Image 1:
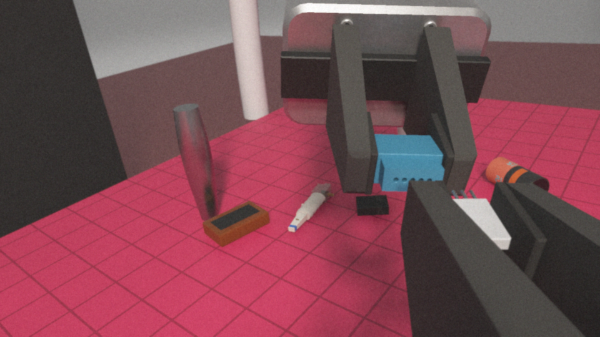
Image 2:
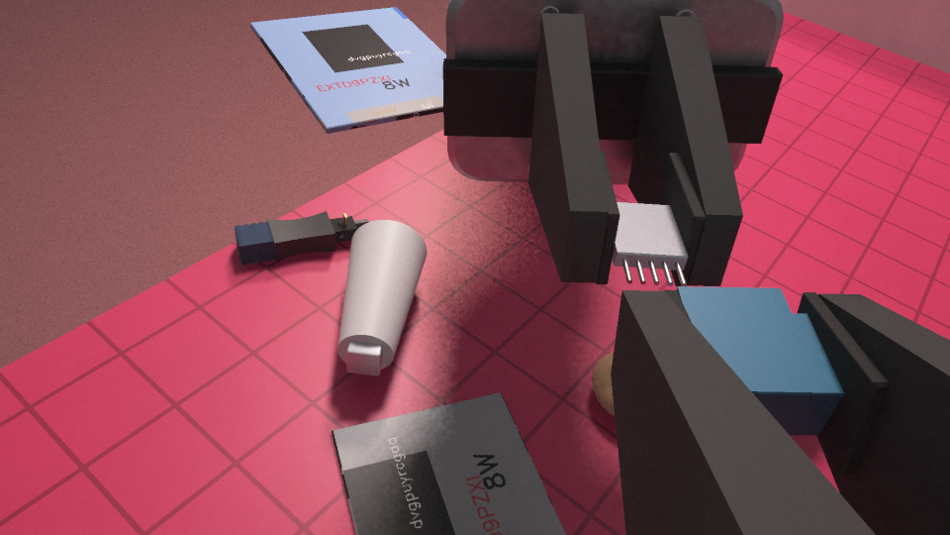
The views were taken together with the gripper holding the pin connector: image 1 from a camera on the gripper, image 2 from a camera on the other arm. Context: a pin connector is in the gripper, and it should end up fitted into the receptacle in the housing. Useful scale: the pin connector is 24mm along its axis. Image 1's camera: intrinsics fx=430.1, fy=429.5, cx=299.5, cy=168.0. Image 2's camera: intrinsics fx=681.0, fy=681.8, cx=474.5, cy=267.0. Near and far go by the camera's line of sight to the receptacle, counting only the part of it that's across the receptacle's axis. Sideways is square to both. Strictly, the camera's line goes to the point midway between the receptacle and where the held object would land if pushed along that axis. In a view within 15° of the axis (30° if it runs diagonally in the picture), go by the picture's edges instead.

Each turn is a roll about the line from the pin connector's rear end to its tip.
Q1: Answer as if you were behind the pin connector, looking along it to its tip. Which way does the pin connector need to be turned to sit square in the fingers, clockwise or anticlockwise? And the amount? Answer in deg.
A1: clockwise, 2.5 degrees
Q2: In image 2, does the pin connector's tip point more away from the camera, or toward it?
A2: toward
